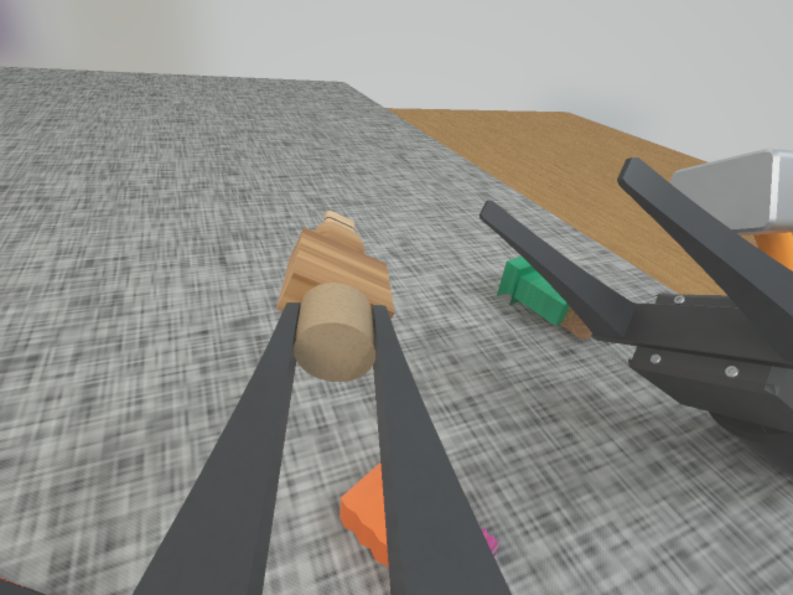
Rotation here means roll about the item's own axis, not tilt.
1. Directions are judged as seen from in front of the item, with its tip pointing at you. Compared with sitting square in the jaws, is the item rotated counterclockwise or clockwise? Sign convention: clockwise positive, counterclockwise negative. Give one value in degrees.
-23.1

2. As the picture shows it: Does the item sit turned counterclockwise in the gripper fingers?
no
